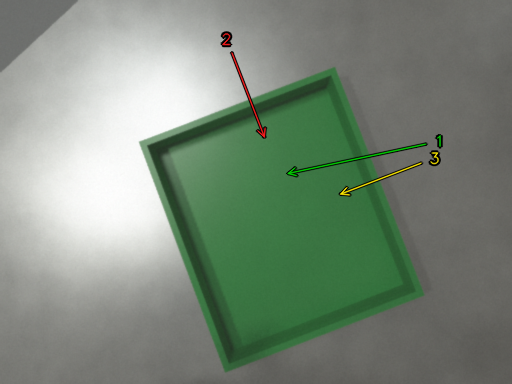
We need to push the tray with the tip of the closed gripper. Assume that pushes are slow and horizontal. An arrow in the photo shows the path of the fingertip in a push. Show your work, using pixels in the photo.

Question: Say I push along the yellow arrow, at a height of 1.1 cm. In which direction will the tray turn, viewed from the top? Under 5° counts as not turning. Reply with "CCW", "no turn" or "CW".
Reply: Center of mass: (278, 216)
Path: (421, 163) to (340, 194)
The line of the push goes through the center of mass.
That leaves almost no lever to turn it.
Answer: no turn
